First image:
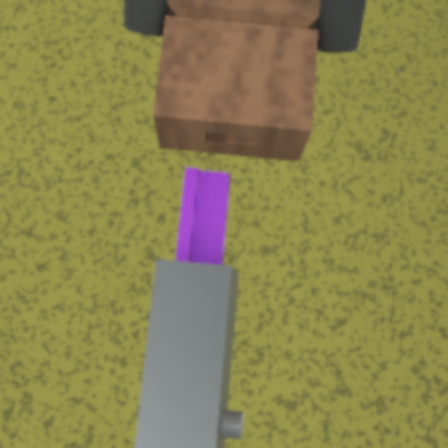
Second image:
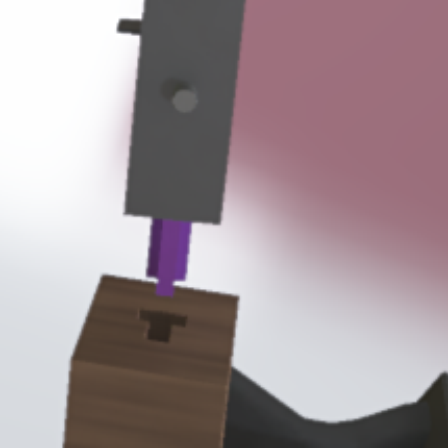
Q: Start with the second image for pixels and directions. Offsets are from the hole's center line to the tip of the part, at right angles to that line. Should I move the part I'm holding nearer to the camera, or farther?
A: I should move it nearer.
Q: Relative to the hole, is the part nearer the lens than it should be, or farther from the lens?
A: Farther
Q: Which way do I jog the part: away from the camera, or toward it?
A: toward
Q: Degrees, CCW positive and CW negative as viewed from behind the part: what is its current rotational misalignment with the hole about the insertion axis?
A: 5°
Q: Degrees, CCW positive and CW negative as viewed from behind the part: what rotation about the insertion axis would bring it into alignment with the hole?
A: -5°
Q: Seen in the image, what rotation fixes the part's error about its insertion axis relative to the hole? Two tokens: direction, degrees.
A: clockwise 5
